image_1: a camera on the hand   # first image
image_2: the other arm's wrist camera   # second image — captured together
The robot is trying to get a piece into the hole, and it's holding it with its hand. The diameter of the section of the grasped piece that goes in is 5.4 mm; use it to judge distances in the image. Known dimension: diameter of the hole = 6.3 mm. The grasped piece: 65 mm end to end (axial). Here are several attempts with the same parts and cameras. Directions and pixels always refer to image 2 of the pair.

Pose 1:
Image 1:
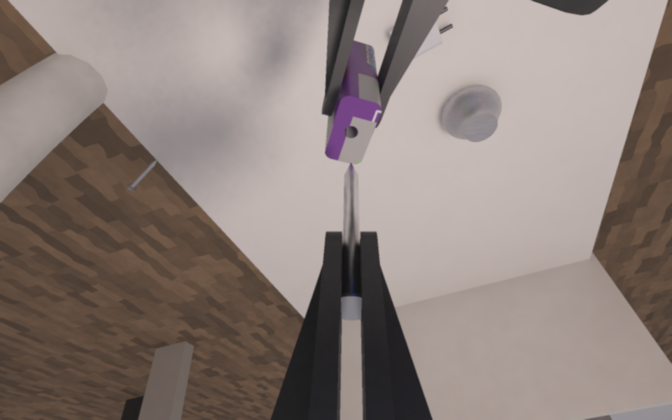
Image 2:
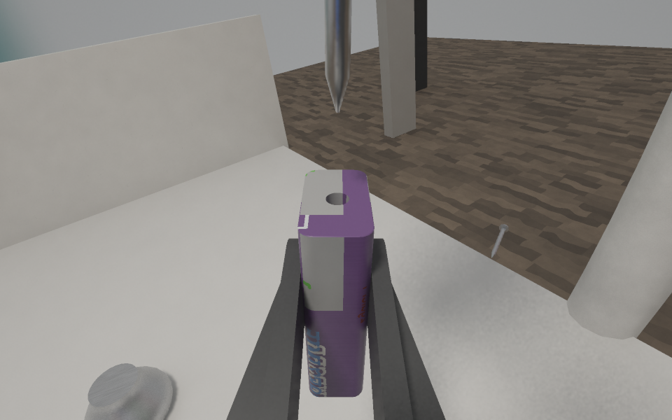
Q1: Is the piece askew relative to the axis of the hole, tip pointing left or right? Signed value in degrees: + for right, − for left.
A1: 0
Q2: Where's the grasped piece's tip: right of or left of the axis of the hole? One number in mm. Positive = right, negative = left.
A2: 0.0
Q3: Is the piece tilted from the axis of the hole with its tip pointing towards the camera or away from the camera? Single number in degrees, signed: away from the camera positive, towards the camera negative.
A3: 0
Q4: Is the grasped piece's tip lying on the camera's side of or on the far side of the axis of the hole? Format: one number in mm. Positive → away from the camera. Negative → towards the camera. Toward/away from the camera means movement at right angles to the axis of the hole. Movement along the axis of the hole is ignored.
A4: 0.0

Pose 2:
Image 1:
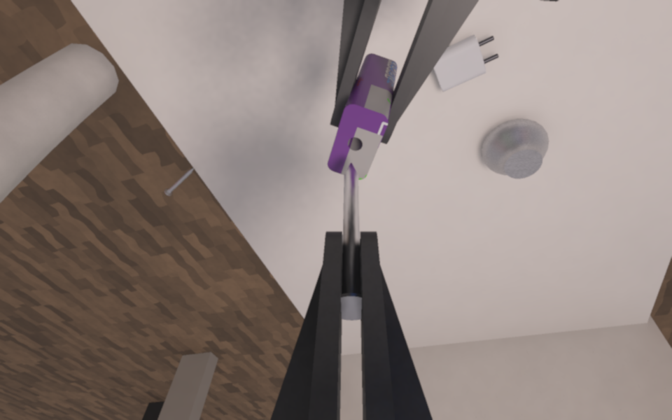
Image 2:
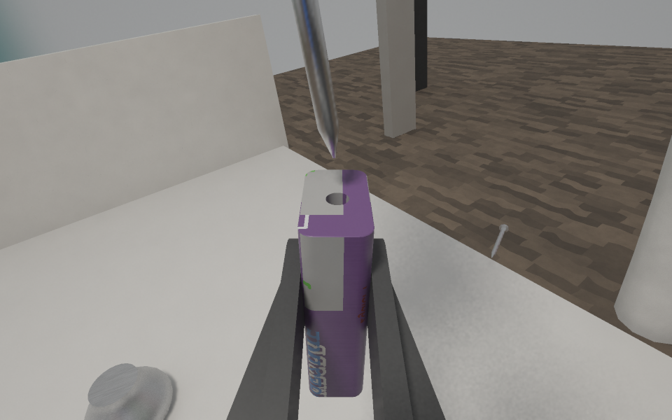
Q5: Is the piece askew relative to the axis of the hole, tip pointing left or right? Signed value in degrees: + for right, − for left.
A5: 10
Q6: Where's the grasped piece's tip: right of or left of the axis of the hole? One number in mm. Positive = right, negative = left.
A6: -0.8
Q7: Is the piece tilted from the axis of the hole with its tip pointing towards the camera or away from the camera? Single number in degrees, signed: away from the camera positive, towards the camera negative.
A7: -2
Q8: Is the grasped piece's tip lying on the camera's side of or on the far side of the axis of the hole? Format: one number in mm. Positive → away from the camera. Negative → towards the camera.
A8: 2.8

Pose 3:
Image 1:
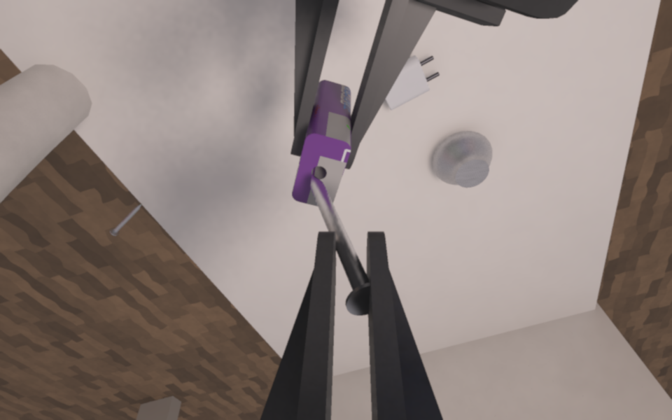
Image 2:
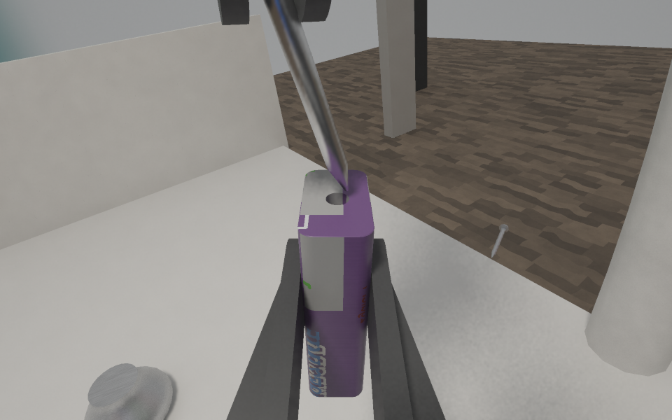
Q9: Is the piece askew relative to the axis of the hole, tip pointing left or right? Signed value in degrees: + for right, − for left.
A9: 17
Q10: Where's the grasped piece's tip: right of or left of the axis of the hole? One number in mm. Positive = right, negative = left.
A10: 2.4
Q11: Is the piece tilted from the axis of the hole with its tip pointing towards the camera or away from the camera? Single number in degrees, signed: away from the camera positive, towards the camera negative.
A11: 4
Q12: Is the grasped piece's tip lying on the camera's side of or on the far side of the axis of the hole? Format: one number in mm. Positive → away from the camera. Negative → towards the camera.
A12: 0.8

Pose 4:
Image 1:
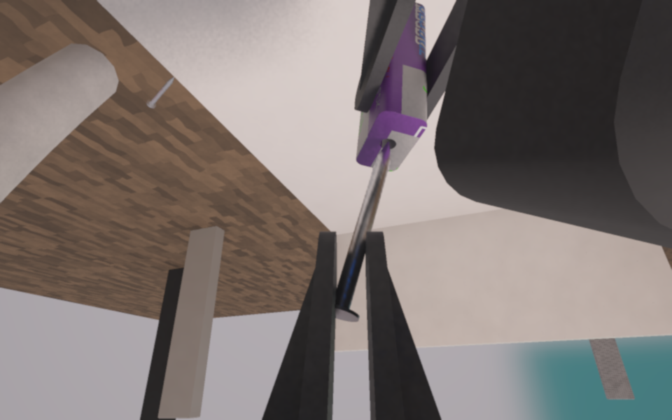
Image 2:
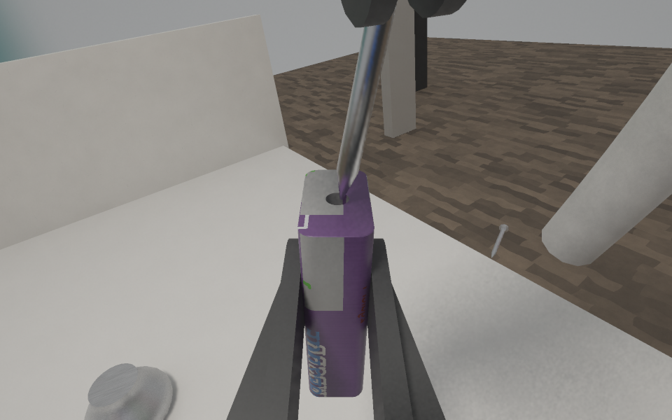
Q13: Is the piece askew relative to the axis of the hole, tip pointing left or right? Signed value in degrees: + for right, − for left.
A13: -10
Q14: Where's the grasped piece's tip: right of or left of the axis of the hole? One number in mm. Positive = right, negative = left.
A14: 1.0
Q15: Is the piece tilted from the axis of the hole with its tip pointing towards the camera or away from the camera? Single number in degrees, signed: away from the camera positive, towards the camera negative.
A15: -3
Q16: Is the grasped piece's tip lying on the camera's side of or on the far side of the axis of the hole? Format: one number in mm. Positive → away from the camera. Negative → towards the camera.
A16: -3.1
